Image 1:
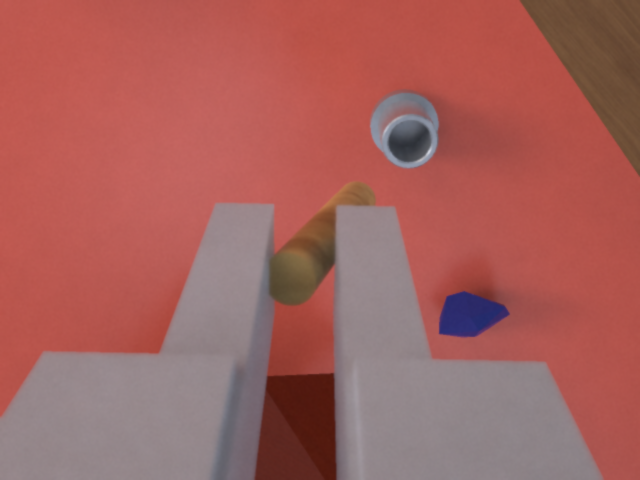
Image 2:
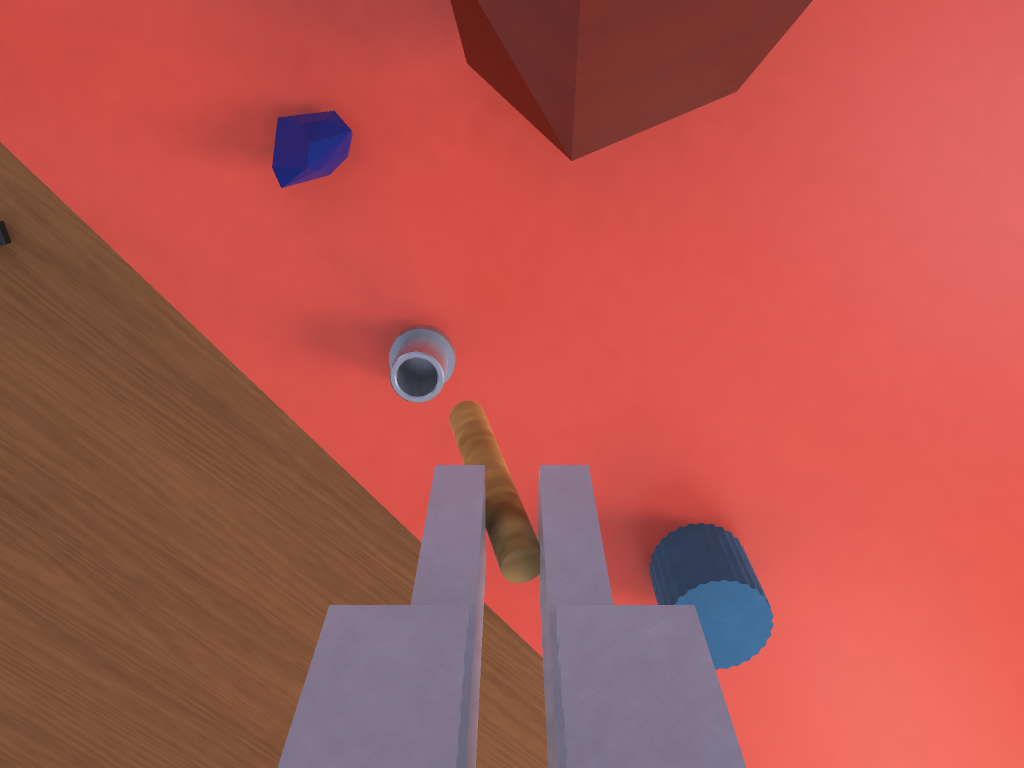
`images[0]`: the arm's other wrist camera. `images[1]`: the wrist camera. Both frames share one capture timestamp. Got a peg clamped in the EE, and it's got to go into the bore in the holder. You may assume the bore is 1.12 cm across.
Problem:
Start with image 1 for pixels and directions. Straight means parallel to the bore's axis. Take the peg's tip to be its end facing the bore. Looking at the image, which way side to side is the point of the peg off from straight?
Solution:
Right
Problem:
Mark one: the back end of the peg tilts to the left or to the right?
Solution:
left
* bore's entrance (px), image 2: (416,378)
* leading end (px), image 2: (466,416)
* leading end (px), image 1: (356,200)
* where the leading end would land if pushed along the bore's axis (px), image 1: (351,151)
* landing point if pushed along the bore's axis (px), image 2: (472,368)
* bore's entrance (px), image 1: (410,142)
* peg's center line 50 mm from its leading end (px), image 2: (519,555)
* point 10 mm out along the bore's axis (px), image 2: (412,391)
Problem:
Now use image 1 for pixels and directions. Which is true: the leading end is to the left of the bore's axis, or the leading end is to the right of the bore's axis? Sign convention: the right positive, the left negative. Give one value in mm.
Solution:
-15.3
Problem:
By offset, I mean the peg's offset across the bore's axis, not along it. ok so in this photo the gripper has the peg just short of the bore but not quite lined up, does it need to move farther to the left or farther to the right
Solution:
farther to the right
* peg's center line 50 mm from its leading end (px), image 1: (294,273)
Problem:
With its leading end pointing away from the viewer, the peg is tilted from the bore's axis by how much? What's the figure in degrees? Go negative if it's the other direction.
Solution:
+12
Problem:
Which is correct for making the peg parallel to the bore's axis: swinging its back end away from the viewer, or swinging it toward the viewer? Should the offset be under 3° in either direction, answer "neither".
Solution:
away
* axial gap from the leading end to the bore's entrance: 33.2 mm
